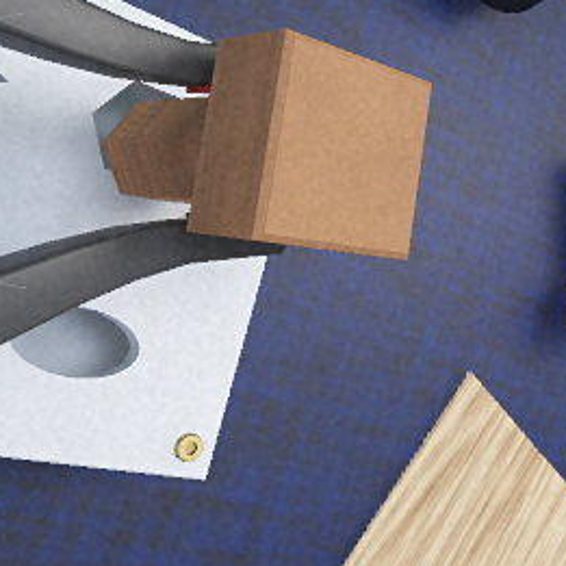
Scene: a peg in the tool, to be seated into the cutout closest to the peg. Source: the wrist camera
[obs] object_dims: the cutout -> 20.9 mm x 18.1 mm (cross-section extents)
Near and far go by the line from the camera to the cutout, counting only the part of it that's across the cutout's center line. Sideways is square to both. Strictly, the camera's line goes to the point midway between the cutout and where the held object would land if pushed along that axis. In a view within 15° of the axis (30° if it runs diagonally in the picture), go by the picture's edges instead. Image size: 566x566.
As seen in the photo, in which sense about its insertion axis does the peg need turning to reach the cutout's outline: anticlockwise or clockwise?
clockwise
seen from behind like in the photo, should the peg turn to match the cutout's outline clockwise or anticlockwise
clockwise
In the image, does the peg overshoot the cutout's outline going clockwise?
No.
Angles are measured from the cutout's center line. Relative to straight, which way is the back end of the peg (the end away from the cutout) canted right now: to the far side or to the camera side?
Far side
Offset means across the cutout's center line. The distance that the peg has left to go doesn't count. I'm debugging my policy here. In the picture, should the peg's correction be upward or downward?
Upward
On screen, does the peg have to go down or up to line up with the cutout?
Up
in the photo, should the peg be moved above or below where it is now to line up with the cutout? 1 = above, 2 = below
1
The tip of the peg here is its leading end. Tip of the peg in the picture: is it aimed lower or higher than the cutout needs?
higher
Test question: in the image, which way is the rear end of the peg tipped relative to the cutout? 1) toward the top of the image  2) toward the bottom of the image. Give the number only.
2
